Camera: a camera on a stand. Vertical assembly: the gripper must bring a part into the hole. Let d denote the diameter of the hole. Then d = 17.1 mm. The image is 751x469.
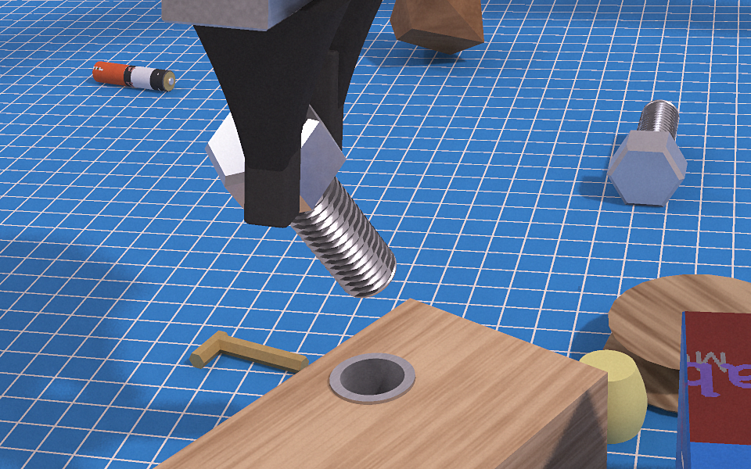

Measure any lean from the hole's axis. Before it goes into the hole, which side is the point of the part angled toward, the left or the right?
It's angled toward the right.

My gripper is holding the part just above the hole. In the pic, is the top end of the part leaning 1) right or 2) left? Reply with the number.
2

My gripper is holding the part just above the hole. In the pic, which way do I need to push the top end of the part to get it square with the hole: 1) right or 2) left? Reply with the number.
1

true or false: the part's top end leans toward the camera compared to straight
true

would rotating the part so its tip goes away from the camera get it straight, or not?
no

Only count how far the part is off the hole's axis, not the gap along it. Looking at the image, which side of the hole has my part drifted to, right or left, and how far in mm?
Right, 1.6 mm
